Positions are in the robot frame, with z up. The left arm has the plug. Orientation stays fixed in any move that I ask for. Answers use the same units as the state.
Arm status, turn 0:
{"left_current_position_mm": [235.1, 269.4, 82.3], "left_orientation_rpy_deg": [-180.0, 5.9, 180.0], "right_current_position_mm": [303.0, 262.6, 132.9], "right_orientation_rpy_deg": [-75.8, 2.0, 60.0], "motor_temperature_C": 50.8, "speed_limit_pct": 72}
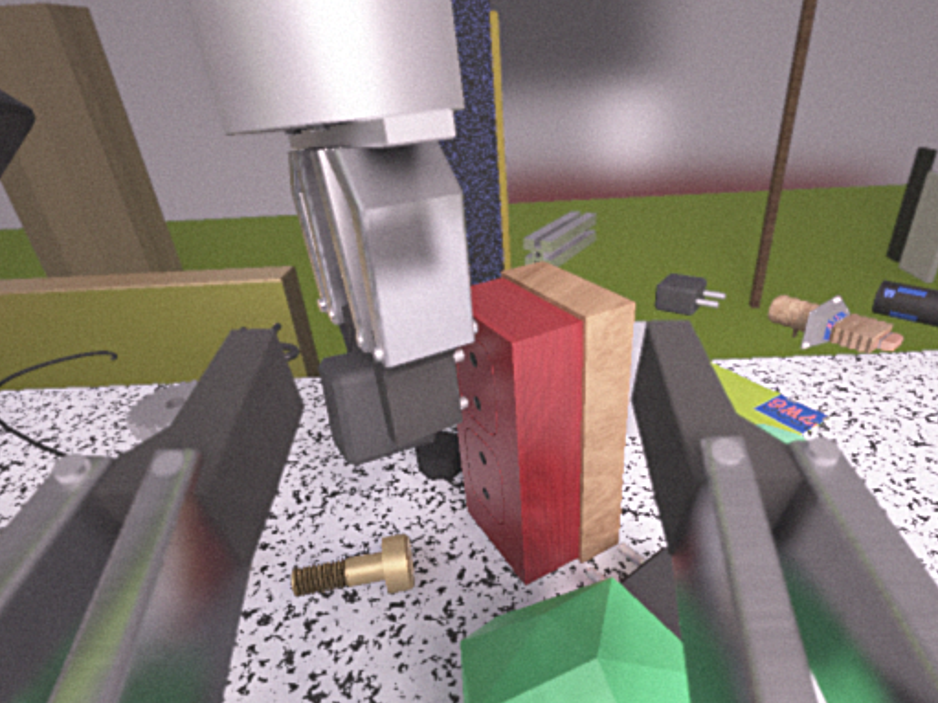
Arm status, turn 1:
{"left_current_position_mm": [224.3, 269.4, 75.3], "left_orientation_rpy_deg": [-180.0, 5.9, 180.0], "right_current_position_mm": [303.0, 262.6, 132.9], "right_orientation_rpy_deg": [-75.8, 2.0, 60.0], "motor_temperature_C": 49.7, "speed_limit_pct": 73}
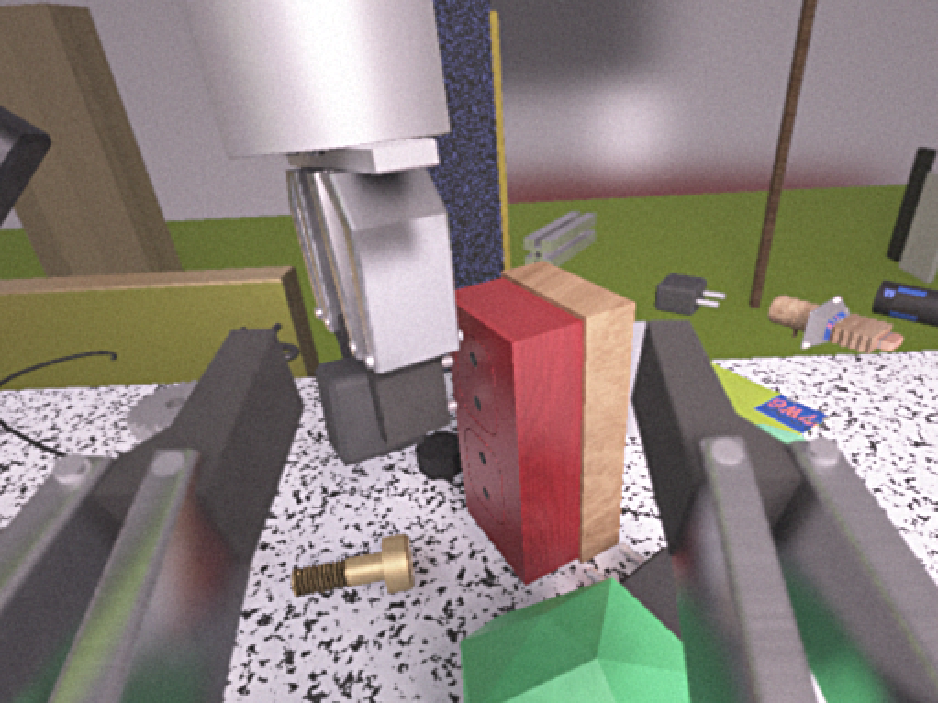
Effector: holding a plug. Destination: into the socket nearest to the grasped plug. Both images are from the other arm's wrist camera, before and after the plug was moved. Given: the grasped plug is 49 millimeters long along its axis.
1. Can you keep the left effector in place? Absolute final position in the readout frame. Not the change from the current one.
[224.3, 269.4, 75.3]
